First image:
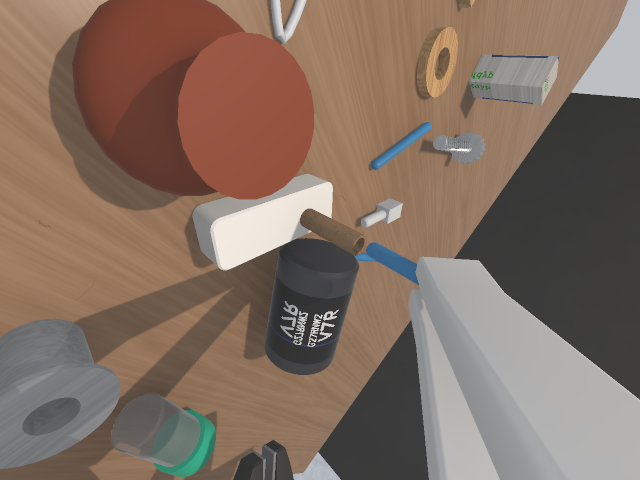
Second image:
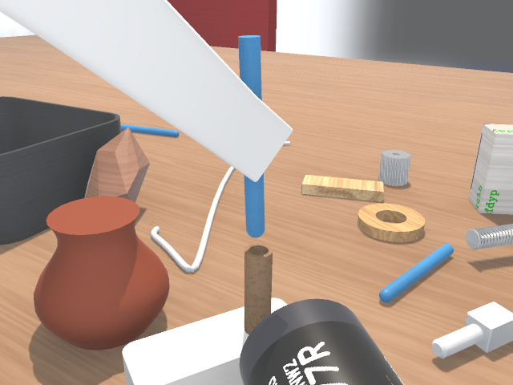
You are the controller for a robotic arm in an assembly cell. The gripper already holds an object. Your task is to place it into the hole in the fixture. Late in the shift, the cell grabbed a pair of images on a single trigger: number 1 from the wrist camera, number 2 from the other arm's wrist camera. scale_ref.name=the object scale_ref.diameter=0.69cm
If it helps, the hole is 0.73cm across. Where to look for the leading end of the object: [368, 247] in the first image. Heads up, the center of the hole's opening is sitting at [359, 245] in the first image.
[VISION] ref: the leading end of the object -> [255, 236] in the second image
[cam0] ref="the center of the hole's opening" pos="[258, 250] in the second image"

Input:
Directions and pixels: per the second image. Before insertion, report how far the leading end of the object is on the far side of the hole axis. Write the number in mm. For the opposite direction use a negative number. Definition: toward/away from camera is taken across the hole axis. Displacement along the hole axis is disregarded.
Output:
1.3
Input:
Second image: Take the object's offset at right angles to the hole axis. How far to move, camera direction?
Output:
1.3 mm toward the camera.
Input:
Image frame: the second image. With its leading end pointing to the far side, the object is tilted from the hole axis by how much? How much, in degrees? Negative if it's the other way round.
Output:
1
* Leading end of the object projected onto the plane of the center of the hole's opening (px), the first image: [359, 242]
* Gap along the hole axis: 4.9 mm
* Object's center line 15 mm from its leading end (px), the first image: [396, 262]
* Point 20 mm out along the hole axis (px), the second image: [259, 200]
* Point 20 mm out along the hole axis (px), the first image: [397, 265]
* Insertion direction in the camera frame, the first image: [-0.70, -0.40, 0.59]
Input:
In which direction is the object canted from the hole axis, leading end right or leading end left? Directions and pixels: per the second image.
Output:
Right
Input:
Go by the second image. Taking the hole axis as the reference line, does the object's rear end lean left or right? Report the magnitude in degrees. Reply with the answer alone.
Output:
2° left
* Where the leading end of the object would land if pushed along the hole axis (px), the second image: [255, 248]
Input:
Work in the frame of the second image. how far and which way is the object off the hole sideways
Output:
1.1 mm left
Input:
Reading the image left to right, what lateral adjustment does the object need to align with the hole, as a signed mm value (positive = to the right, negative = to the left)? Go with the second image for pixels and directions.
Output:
+1.1 mm
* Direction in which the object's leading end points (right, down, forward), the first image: [-0.67, -0.41, 0.62]
